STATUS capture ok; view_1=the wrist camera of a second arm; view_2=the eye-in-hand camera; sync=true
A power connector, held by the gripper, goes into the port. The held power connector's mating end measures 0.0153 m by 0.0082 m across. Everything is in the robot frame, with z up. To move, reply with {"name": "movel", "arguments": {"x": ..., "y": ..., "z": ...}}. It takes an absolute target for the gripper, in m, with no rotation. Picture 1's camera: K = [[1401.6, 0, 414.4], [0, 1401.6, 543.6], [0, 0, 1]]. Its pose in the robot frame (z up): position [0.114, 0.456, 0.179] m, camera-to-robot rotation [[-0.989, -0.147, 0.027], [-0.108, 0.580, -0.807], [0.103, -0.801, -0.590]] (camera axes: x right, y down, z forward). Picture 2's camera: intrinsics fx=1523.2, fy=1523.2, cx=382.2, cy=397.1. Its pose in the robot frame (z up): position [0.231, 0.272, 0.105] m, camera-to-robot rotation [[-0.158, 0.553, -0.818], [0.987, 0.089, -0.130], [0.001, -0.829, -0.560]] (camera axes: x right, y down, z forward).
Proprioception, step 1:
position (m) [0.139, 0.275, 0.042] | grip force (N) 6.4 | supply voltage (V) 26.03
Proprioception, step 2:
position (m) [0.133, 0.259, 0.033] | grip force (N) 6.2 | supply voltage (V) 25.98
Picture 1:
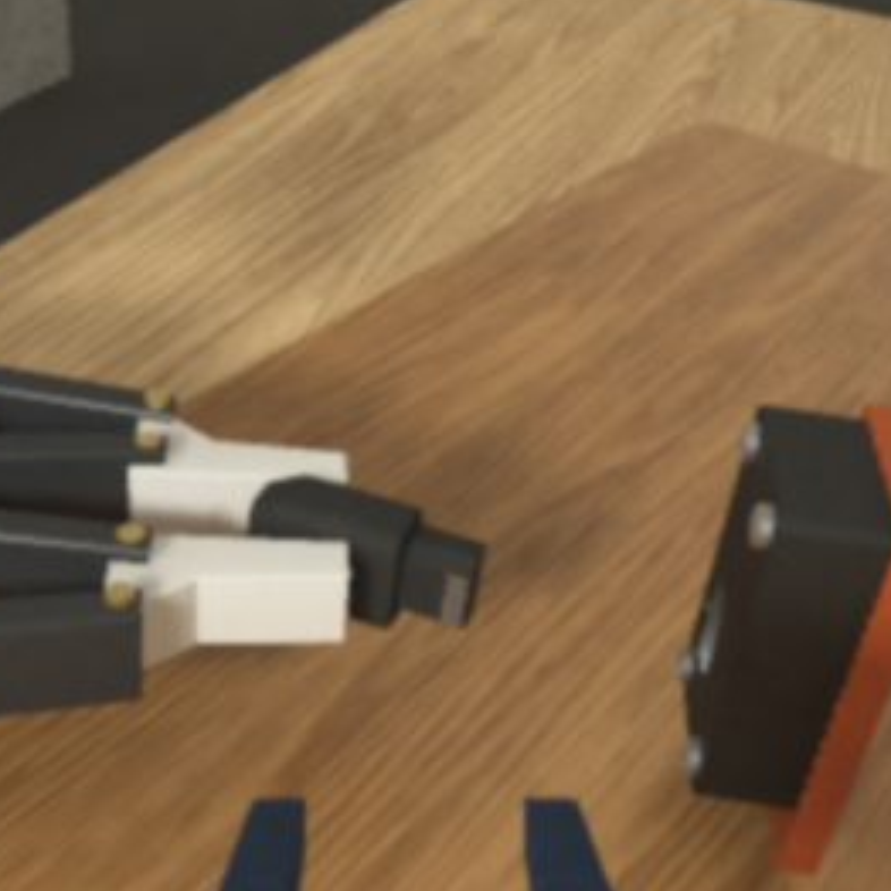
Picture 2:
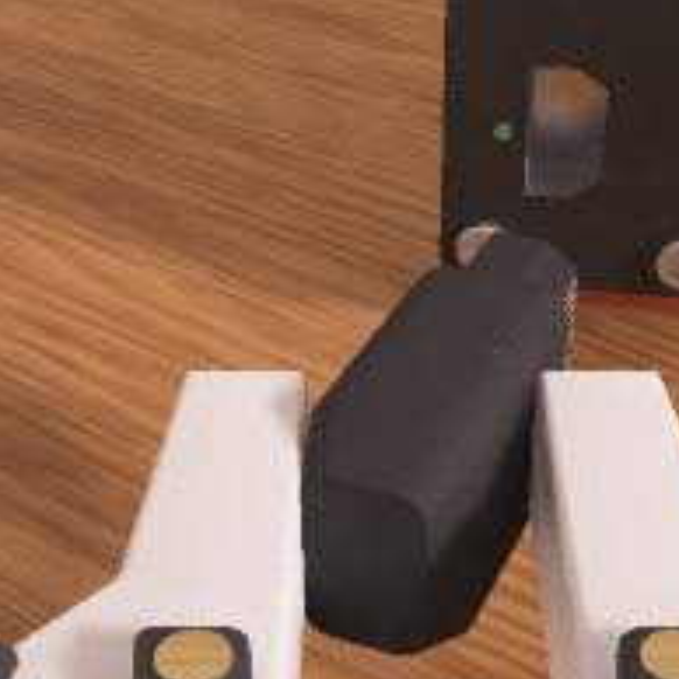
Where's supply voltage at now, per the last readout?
25.98 V
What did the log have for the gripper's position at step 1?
[0.139, 0.275, 0.042]
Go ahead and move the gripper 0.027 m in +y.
{"name": "movel", "arguments": {"x": 0.133, "y": 0.286, "z": 0.033}}
